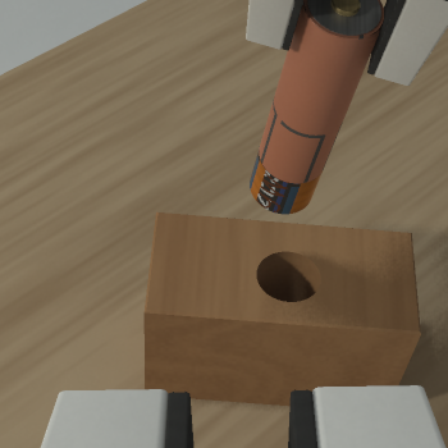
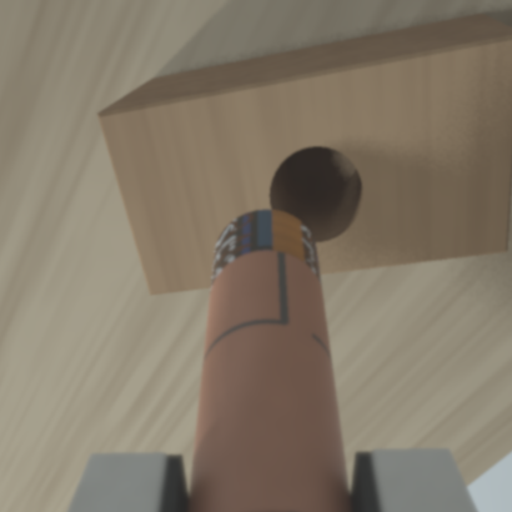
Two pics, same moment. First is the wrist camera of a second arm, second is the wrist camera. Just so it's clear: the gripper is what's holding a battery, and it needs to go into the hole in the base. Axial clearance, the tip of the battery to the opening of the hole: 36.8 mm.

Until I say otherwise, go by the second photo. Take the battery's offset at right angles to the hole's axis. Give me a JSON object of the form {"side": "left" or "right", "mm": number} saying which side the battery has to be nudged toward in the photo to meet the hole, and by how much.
{"side": "right", "mm": 7.1}

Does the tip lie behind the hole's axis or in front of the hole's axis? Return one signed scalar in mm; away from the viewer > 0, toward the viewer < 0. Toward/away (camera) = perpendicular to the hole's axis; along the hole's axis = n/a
1.3

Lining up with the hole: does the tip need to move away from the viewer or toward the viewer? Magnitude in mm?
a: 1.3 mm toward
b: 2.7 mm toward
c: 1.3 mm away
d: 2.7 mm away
a

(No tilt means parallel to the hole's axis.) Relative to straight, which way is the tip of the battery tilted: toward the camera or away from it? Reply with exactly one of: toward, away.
toward

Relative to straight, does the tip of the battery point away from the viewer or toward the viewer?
toward

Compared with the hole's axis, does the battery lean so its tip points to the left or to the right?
Left
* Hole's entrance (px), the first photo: (288, 276)
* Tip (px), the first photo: (281, 188)
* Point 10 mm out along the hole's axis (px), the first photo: (292, 255)
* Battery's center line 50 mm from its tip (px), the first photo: (326, 57)
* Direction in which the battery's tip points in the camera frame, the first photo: [-0.14, 0.40, 0.90]
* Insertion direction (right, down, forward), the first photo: [-0.06, 0.53, 0.84]
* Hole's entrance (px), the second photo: (315, 196)
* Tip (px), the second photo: (265, 258)
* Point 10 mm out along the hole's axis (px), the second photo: (313, 211)
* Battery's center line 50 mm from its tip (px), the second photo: (268, 464)
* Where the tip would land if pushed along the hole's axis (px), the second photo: (283, 195)
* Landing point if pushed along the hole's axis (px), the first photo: (266, 271)

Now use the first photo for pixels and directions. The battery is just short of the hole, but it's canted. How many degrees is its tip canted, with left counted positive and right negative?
+6°
